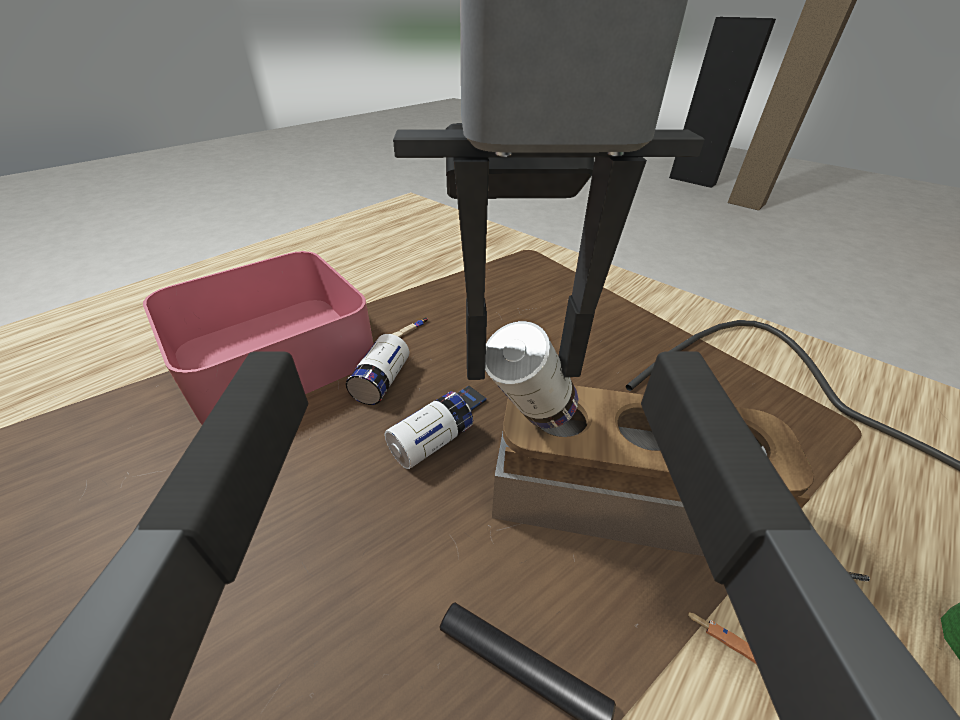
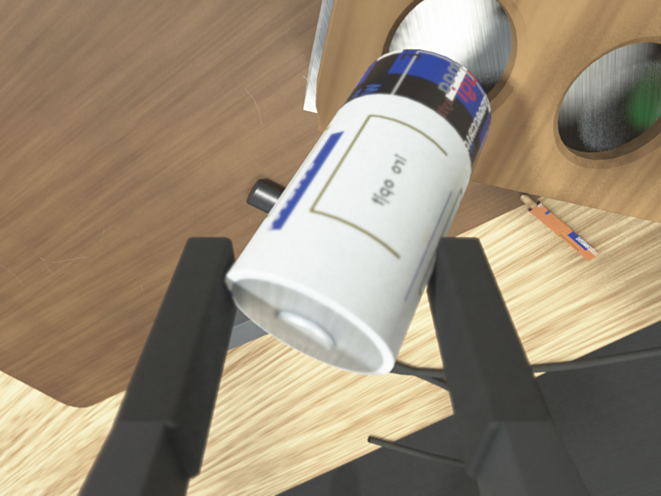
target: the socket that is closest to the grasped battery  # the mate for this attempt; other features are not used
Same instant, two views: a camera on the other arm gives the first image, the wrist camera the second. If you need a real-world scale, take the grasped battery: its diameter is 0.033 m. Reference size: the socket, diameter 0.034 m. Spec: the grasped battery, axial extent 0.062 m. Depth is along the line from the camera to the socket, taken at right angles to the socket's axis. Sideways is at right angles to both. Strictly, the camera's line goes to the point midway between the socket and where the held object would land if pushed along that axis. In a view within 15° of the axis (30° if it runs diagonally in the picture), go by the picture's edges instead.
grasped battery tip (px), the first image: (549, 401)
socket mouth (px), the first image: (560, 413)
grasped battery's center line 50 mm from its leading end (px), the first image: (522, 362)
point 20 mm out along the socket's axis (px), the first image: (565, 389)
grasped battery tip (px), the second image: (421, 112)
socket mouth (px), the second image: (452, 63)
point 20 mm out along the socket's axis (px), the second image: (471, 92)
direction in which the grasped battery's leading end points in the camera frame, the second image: [0.43, -0.77, 0.47]
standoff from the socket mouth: 16.8 mm
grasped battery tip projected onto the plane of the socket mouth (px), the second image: (412, 87)
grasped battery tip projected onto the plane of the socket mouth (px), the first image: (546, 421)
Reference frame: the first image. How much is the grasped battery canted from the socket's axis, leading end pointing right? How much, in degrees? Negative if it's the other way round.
18
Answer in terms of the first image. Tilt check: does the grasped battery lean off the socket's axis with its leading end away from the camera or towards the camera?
away
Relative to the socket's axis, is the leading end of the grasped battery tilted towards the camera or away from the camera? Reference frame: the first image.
away
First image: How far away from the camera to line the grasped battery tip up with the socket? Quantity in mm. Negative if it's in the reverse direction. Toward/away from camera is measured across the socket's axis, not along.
8.9
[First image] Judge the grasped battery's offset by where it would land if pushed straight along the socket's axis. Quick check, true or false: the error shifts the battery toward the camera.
True
